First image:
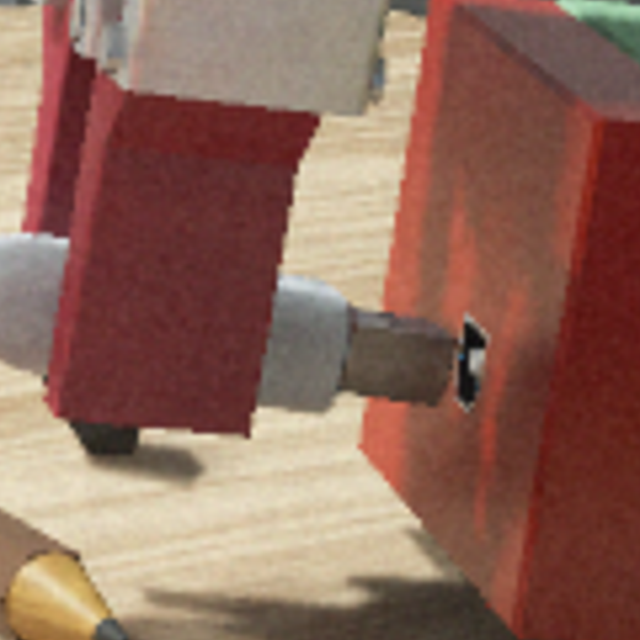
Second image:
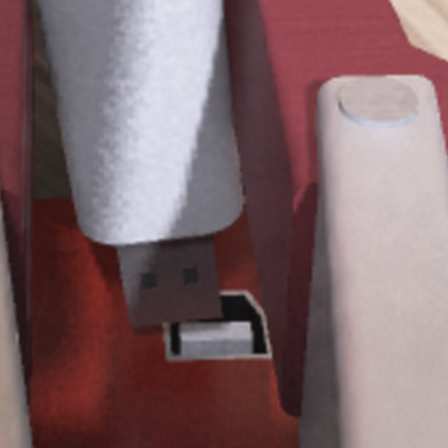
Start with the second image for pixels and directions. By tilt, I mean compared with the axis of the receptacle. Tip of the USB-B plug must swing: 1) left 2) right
1
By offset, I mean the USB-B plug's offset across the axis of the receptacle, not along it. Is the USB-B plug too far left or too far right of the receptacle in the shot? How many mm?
Left, 4 mm
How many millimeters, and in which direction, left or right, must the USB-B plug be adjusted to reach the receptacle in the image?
4 mm, right
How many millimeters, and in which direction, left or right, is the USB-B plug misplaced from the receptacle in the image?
4 mm, left
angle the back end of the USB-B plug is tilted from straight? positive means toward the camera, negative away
+5°
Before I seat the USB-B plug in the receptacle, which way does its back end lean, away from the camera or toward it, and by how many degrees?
Toward the camera, by 5 degrees.
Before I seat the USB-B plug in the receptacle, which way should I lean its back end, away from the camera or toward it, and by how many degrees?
Away from the camera, by 5 degrees.
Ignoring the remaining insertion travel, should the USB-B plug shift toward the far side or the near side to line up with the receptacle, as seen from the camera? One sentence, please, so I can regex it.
It should shift toward the far side.
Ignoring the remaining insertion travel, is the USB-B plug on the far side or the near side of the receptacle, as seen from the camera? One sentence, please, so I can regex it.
It is on the near side.
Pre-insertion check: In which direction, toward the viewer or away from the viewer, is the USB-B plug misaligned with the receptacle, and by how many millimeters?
Toward the viewer, 1 mm
